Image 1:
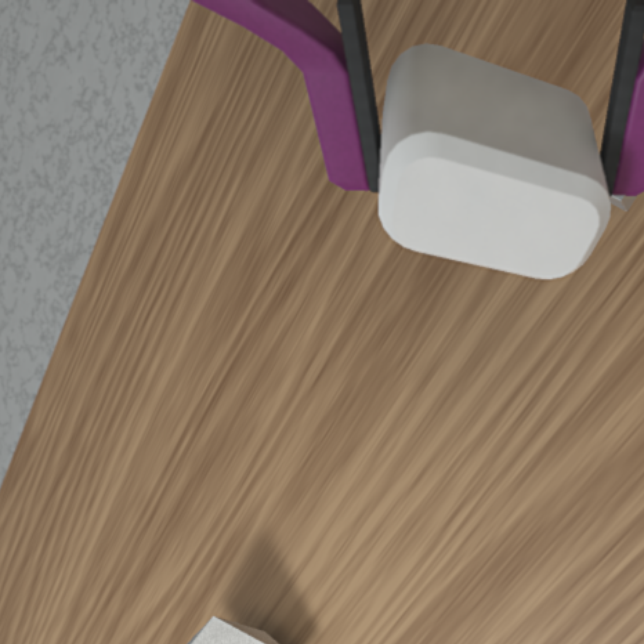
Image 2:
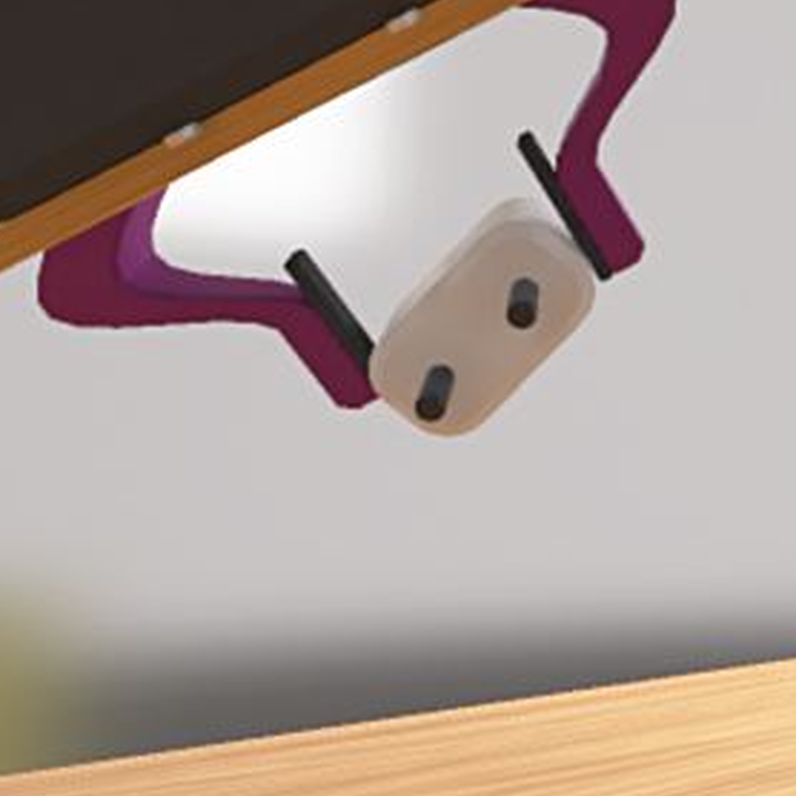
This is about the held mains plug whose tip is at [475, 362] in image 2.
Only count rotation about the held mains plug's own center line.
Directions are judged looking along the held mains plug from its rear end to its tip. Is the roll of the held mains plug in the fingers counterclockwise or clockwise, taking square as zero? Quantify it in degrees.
clockwise, 17°
